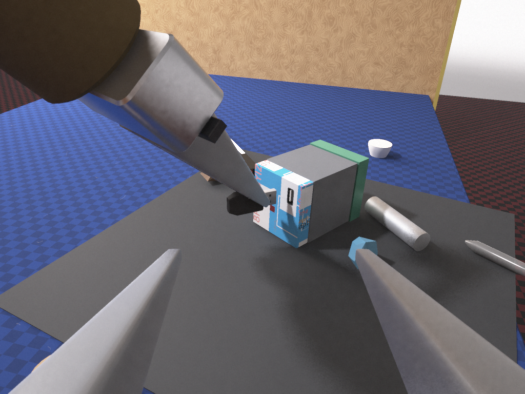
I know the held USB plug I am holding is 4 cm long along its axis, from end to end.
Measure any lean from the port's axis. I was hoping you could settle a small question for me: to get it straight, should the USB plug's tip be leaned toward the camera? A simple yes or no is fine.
No
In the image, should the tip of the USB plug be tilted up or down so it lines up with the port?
up
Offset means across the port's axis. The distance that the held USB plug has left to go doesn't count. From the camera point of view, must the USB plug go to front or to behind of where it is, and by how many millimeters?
To front, 5.5 mm
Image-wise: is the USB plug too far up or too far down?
Too far up
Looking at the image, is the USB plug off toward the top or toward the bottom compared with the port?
It's off toward the top of the image.
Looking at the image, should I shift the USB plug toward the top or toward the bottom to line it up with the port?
Shift it toward the bottom of the image.
